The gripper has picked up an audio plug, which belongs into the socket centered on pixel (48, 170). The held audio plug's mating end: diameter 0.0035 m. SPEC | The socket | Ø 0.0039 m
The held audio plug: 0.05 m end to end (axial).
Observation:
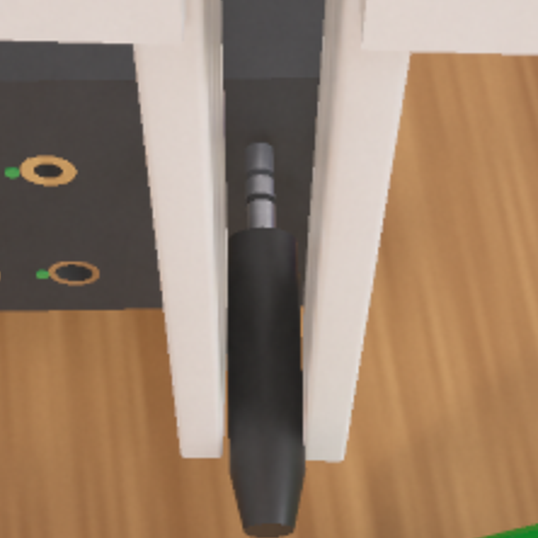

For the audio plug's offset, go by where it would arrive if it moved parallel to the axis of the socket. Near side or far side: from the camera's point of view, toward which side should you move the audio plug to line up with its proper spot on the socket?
Far side
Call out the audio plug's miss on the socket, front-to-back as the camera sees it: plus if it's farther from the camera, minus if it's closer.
-11.5 mm
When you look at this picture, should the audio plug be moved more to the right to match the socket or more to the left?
left
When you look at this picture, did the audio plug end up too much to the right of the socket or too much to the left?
right
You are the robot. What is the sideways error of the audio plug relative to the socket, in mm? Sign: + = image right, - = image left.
+27.1 mm
